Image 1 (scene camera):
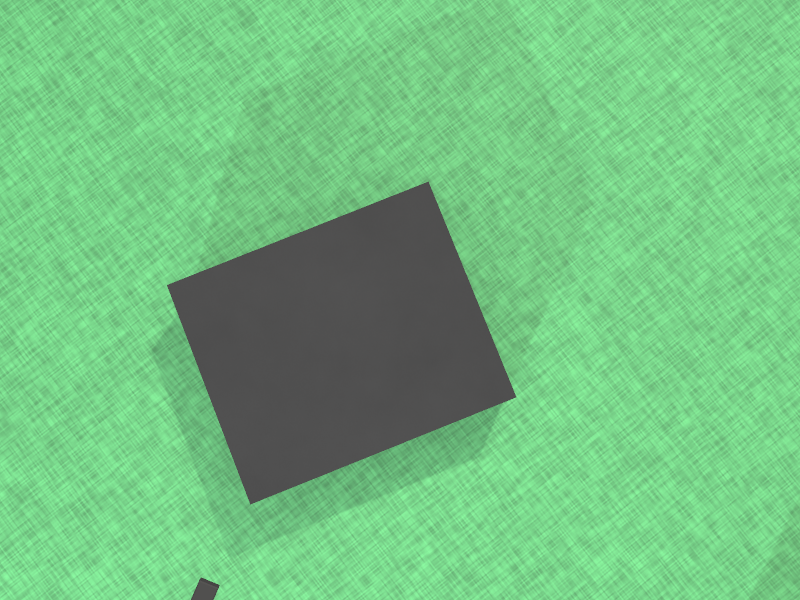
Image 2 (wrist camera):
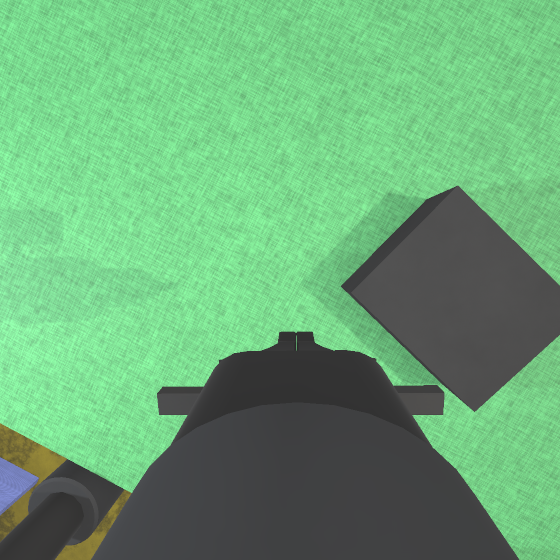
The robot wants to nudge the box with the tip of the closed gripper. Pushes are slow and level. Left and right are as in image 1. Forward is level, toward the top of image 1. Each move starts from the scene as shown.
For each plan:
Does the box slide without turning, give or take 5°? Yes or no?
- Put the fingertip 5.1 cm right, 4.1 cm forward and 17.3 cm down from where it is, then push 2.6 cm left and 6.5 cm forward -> No
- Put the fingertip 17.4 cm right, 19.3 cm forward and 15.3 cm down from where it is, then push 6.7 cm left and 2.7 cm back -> Yes
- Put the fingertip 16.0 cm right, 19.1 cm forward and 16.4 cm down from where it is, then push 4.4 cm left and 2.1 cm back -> Yes
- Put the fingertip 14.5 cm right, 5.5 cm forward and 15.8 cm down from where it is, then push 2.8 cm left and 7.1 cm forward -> No
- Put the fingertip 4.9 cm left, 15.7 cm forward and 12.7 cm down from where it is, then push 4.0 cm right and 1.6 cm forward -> No
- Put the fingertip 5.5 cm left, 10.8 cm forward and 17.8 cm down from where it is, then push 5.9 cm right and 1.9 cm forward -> Yes
